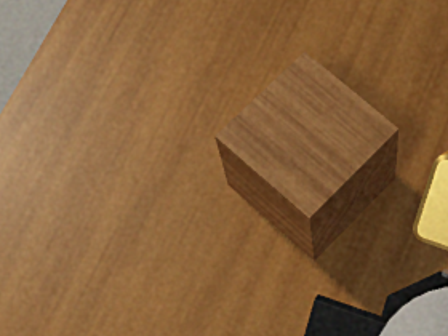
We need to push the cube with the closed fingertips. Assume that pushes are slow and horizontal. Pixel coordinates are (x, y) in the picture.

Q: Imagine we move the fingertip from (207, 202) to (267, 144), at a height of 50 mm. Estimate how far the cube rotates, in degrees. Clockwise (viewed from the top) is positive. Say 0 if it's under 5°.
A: 15
